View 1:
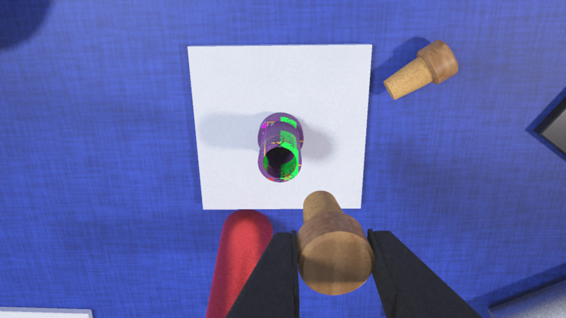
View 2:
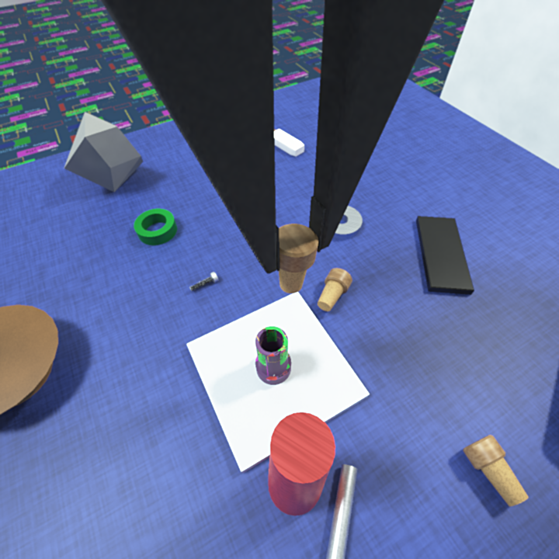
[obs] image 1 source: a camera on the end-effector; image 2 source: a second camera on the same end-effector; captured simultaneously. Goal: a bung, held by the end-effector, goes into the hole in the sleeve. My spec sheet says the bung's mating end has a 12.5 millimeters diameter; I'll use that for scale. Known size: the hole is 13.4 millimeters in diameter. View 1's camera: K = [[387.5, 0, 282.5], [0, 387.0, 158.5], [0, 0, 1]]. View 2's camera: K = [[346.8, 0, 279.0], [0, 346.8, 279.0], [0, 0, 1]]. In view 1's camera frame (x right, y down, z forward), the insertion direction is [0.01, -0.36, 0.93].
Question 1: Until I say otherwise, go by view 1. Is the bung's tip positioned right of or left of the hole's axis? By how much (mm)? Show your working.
Tip at [319, 205], hole at [279, 162]
Gap along the axis ≈ 40.1 mm
Pushed straight in, it lands at [311, 157]
Its miss has a component of 31.8 px right
Scale that way ≈ 2.54 px/mm
Offset = 31.8 / 2.54 = 12.5 mm
So: Right, 12.5 mm
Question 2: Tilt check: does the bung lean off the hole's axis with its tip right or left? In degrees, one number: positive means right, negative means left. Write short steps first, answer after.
Tip at [319, 205]
20 mm back along its center line: [330, 243]
If it were straight, that would be at [326, 243]
The difference has a component of 4.1 px right
At about 4.03 px/mm, that's 4.1 / 4.03 = 1.0 mm
Its rear end leans asin(1.0 / 20) = 3° that way, so its tip points left
So: -3
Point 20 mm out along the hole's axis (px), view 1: [279, 184]
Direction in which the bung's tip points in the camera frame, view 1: [-0.05, -0.36, 0.93]
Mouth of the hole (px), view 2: [271, 340]
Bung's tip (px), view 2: [291, 284]
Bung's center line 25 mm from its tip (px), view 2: [294, 246]
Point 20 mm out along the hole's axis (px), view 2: [270, 322]
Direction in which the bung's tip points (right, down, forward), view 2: [-0.03, 0.60, 0.80]
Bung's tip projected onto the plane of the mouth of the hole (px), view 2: [290, 326]
